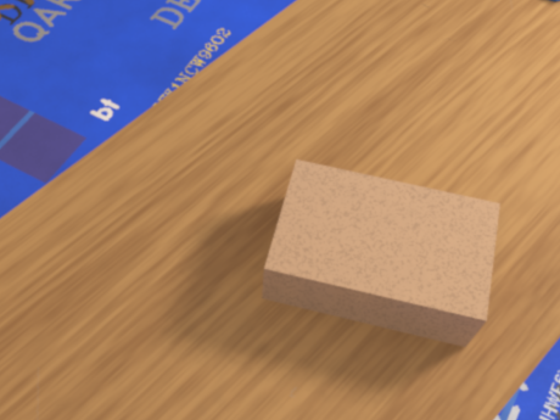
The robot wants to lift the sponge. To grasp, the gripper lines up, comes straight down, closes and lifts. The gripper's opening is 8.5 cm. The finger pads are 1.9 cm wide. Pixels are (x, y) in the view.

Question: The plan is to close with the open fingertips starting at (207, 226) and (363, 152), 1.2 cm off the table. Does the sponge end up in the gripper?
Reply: No
